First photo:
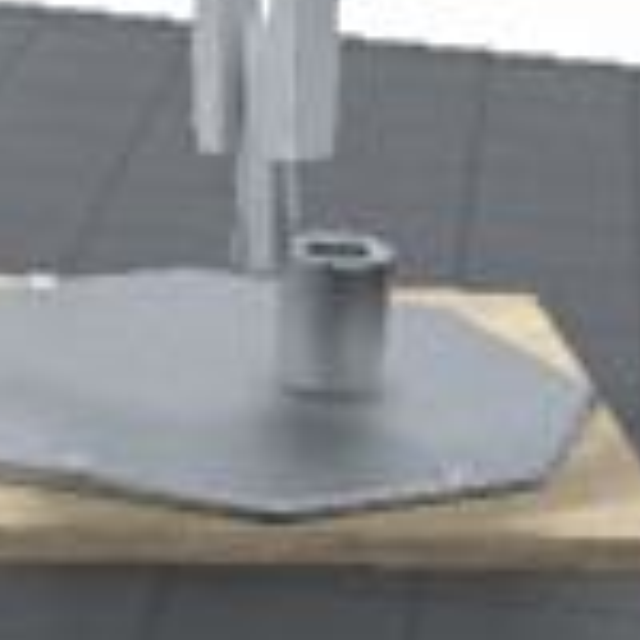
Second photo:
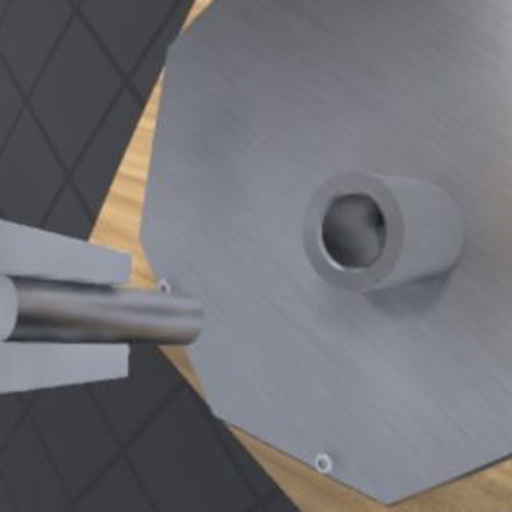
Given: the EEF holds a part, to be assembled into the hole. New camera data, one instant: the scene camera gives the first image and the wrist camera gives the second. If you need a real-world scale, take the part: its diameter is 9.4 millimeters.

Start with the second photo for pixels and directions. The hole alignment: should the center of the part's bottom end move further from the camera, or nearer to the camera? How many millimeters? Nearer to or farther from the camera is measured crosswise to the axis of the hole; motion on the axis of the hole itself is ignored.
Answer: Nearer, 33 mm
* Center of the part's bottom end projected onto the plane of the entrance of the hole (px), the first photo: [262, 300]
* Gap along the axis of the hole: 5 mm
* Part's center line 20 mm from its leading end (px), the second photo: [99, 314]
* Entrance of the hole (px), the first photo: [337, 249]
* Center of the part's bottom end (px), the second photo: [183, 319]
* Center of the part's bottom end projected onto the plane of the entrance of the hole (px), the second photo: [204, 316]
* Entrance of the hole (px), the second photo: [350, 231]
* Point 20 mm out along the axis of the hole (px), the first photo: [346, 132]
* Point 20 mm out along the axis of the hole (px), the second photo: [269, 231]
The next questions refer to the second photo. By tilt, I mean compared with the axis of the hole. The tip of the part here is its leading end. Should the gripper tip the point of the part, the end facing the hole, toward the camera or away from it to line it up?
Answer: Toward the camera
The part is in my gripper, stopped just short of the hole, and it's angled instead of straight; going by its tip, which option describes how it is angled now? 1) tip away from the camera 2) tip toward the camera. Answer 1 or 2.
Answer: 1
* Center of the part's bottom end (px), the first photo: [265, 268]
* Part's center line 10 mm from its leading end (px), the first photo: [265, 204]
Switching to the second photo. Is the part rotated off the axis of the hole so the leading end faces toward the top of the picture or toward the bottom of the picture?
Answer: Down
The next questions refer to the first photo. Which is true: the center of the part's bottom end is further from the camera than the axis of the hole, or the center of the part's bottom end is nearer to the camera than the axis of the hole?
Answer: Nearer
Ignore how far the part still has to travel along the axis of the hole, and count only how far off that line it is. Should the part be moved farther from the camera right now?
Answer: Yes
